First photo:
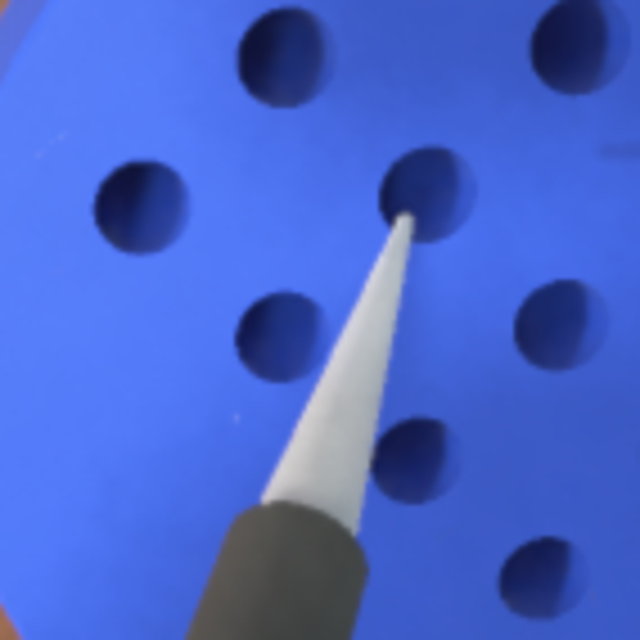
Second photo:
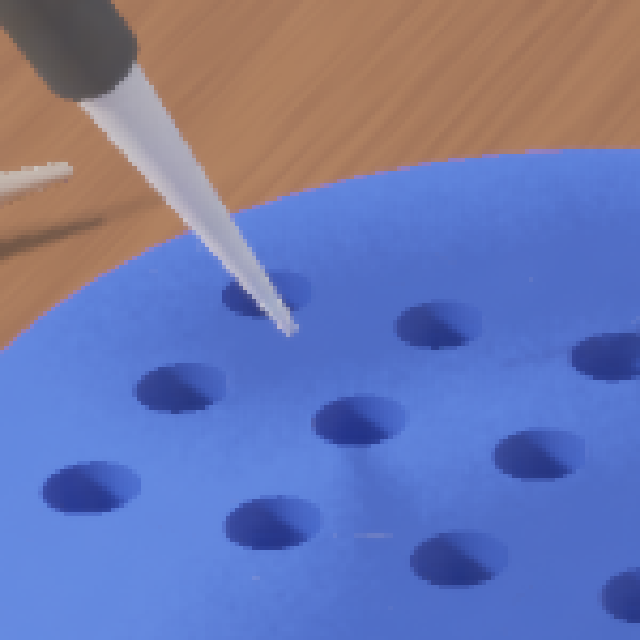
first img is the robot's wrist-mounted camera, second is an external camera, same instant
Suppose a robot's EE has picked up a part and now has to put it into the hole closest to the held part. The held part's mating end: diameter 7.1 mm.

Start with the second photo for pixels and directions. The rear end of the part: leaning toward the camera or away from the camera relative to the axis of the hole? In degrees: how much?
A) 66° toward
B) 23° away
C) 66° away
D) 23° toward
D
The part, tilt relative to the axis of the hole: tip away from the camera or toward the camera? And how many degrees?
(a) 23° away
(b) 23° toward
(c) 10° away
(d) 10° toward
a
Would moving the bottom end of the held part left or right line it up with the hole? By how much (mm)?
right, 6.1 mm
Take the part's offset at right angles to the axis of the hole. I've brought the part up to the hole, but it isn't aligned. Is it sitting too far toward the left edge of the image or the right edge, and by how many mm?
The left edge, 6.1 mm
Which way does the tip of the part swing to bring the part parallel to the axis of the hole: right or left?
left
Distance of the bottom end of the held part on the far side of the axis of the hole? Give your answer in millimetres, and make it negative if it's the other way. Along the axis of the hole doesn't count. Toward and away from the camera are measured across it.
-1.4
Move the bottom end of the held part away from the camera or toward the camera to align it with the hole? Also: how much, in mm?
away, 1.4 mm
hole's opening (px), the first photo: (427, 195)
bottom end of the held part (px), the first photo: (405, 221)
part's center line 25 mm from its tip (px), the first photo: (357, 367)
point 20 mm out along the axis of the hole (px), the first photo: (500, 239)
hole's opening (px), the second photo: (360, 420)
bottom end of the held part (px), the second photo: (290, 328)
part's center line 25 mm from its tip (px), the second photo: (191, 195)
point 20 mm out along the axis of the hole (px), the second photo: (342, 257)
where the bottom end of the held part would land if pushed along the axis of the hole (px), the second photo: (302, 433)
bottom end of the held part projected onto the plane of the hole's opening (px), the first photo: (367, 194)
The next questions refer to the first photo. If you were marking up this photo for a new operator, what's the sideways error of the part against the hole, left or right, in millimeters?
Left, 6.2 mm
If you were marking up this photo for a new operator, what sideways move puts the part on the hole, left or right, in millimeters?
Right, 6.2 mm
